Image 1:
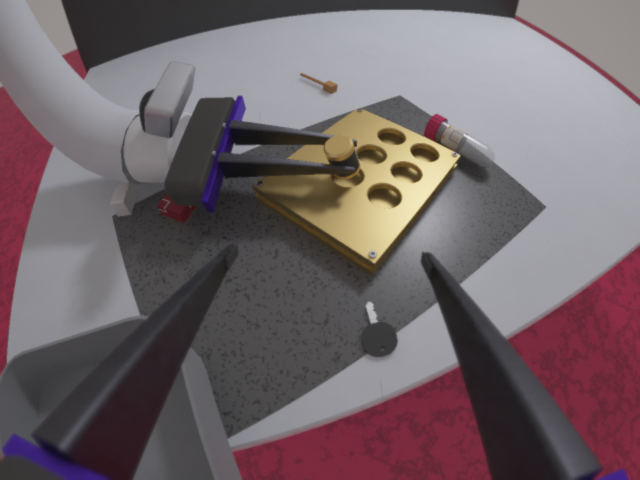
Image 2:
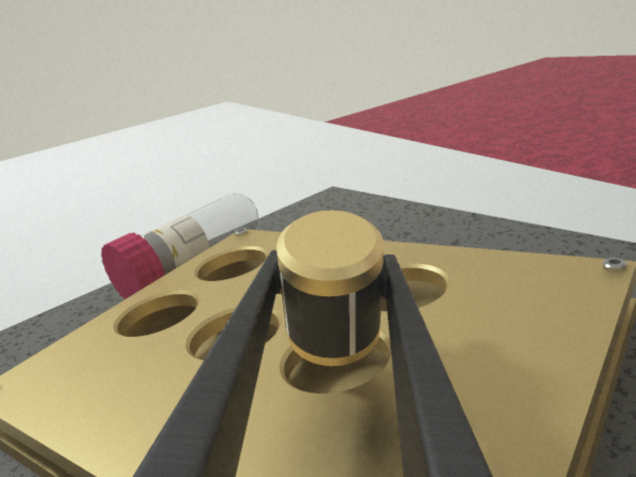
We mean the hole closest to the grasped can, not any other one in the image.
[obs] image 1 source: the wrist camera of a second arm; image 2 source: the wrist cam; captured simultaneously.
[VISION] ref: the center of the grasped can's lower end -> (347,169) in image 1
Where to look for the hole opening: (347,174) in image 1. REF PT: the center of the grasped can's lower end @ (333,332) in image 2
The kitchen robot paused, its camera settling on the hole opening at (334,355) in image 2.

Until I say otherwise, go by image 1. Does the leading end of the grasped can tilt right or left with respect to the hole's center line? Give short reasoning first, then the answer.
Leading end at (347,169)
30 mm back along its center line: (339,148)
If it were straight, that would be at (348,144)
The difference has a component of 9.5 px left
At about 1.13 px/mm, that's 9.5 / 1.13 = 8.4 mm
Its rear end leans asin(8.4 / 30) = 16° that way, so its leading end points right
Final answer: right
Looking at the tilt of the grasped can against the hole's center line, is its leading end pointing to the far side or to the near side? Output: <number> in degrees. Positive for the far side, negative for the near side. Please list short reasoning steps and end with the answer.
Leading end at (347,169)
30 mm back along its center line: (339,148)
If it were straight, that would be at (348,144)
The difference has a component of 3.4 px to the near side
At about 0.69 px/mm, that's 3.4 / 0.69 = 4.9 mm
Its rear end leans asin(4.9 / 30) = 9° that way, so its leading end points to the far side
Final answer: 9
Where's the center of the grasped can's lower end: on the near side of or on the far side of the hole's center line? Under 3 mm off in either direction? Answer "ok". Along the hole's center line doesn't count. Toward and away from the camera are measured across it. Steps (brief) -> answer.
Image 1: leading end at (347,169), hole at (347,174)
Image 2: leading end at (333,332), hole at (334,355)
Let g be the gap along the axis, d the offset away from image 1's camera, and s the offset to the right in image 1
s ≈ -0.9 mm
In image 1 it looks 5.4 mm out along the axis: 0.73 g + 0.68 d = 5.4
In image 2 it looks 1.0 mm across the axis (right is positive): -0.99 d + 0.15 s = 1.0
Solving: g = 8.5 mm, d = -1.1 mm
Final answer: ok
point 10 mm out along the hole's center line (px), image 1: (348,167)
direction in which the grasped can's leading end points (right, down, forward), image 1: [0.30, 0.45, 0.84]
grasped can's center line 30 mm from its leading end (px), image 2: (330,254)
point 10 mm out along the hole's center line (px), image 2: (328,327)
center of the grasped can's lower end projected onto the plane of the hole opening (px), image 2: (338,356)
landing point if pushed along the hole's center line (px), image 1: (346,175)
